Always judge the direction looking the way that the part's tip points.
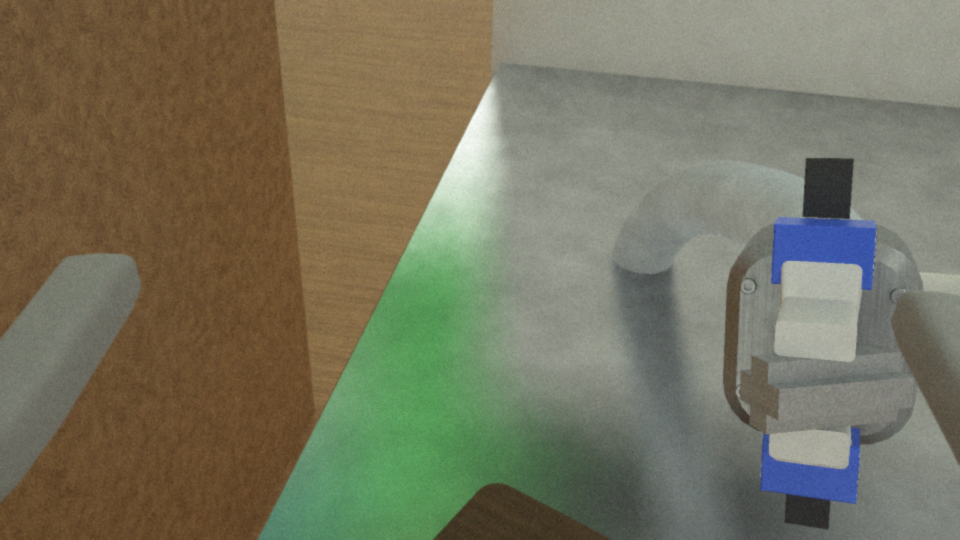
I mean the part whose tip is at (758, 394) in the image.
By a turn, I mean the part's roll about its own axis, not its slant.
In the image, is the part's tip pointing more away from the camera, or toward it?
toward
